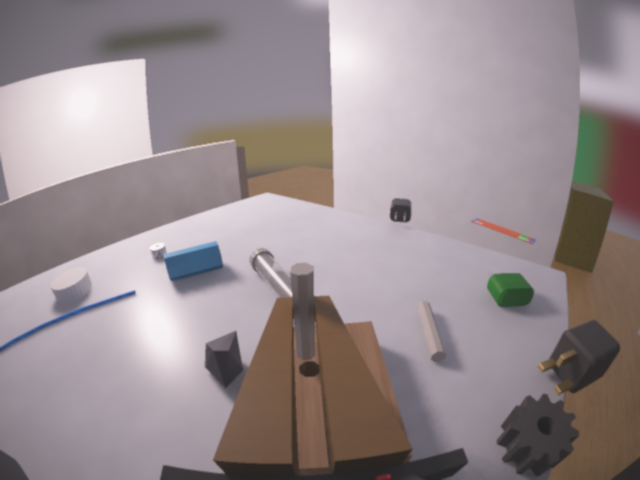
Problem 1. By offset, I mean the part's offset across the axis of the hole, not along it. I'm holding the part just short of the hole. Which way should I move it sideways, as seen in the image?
Right.

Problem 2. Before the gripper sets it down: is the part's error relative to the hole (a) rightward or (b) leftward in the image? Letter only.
b

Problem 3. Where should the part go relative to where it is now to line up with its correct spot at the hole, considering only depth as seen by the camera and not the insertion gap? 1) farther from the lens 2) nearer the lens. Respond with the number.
2

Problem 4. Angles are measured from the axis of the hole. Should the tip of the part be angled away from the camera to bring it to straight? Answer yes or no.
no

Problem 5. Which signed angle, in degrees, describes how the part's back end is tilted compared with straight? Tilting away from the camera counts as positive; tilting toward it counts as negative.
-3°

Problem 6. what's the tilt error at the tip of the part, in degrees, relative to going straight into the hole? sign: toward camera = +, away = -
-3°
